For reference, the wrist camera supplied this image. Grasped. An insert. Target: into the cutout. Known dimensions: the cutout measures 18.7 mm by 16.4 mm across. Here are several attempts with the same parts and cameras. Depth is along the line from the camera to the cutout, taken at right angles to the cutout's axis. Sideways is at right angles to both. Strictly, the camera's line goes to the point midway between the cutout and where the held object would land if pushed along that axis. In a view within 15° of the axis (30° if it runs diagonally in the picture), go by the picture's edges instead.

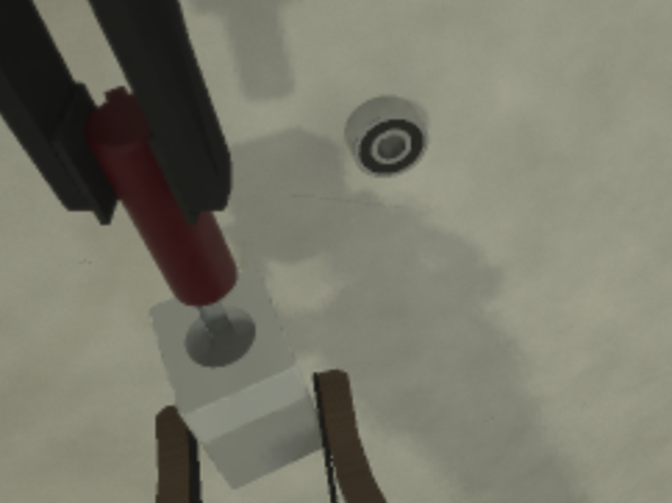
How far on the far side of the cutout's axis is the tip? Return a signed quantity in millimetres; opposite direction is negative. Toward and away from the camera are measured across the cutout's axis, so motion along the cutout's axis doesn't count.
1.4
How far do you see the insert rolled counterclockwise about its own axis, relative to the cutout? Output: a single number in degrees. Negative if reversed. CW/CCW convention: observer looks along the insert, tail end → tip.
1
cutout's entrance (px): (220,336)

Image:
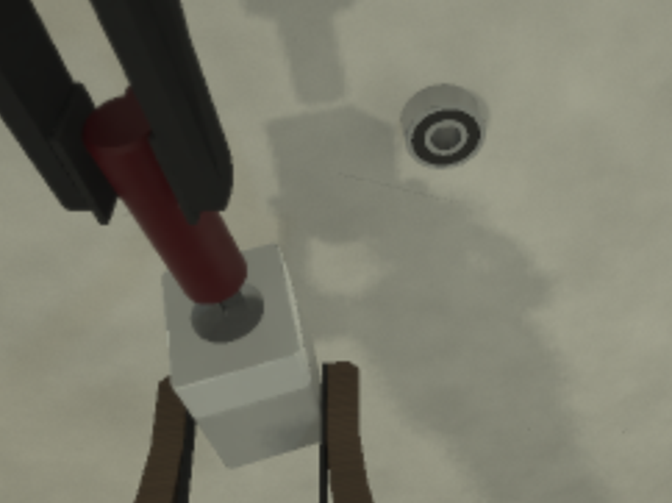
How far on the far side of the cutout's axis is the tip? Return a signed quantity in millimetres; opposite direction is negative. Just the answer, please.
2.8
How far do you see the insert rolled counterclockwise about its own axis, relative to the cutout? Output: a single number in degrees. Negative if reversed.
-18
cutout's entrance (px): (227,311)

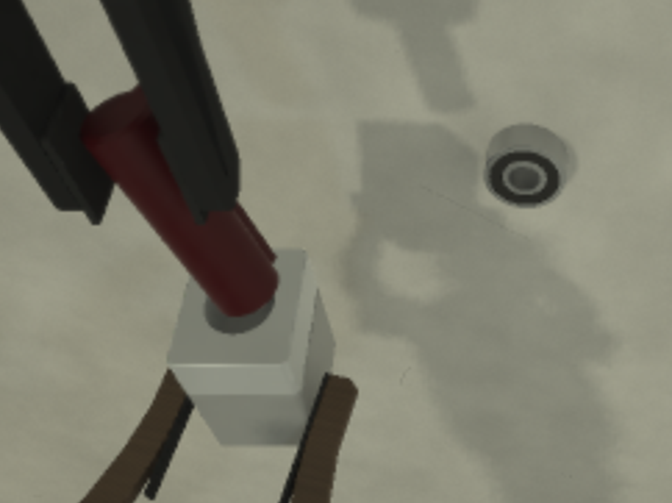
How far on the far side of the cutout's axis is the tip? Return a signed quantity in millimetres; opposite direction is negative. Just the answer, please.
-9.4
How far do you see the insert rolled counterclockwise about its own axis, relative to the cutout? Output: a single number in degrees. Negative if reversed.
-20
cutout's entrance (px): (239,303)
